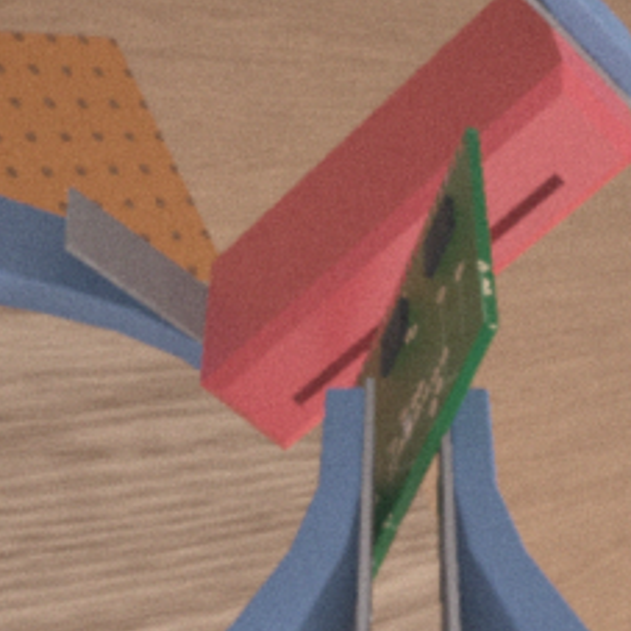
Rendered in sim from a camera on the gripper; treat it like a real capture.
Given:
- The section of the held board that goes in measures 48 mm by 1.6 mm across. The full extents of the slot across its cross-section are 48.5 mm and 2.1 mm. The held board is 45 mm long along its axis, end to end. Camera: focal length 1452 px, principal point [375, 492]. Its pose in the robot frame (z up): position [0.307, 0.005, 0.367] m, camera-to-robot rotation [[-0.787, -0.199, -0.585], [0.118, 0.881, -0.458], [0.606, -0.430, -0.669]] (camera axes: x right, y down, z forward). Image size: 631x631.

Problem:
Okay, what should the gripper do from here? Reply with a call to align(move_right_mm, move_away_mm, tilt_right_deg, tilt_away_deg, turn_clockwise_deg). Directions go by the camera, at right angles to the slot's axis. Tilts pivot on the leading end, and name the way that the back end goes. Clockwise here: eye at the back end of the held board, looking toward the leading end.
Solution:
align(2.9, 6.0, 3, 2, 25)
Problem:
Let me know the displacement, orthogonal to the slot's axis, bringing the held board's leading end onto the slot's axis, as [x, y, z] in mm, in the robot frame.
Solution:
[-5.7, 2.6, -2.1]
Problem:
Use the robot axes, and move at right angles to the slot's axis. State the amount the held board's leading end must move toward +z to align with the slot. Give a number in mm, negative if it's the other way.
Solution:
-2
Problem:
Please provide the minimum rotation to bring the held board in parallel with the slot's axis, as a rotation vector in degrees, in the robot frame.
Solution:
[1, -1, 3]
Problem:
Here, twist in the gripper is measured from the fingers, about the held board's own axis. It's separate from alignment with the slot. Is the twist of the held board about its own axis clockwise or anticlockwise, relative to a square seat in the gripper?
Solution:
Clockwise
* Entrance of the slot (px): [420, 296]
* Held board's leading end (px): [398, 295]
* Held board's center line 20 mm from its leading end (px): [398, 381]
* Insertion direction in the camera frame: [-0.04, -0.62, 0.78]
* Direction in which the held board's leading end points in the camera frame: [0.01, -0.60, 0.80]
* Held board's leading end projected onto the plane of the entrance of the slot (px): [394, 259]
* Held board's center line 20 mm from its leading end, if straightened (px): [407, 384]
